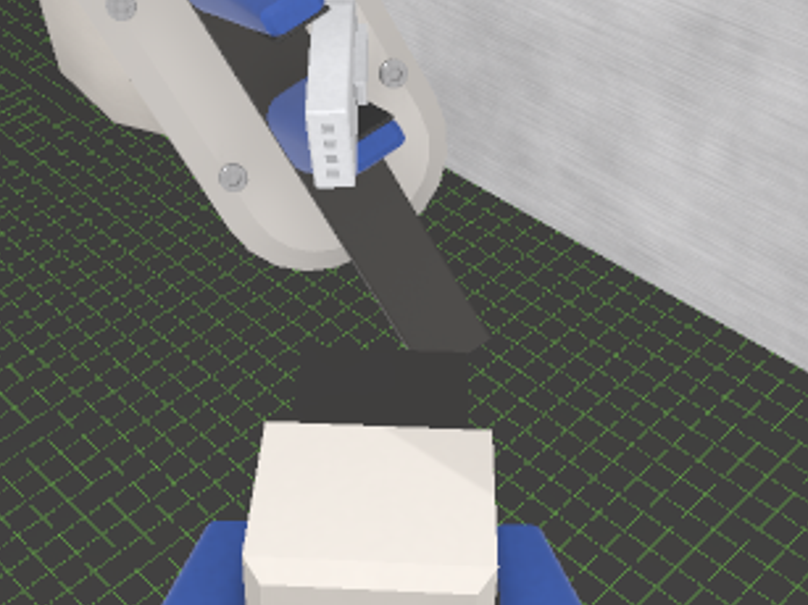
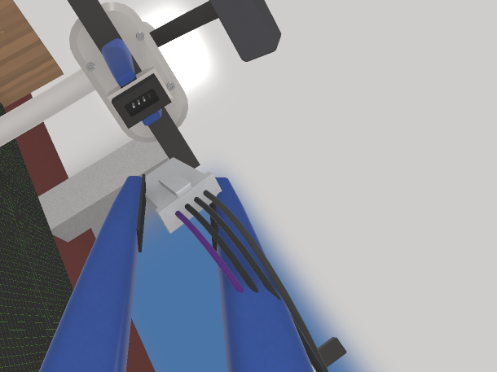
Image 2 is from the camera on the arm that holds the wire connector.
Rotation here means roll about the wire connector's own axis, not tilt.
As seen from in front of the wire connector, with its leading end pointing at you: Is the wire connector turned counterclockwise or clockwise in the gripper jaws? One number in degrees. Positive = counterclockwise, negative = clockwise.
-29.8
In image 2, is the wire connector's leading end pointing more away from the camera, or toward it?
away
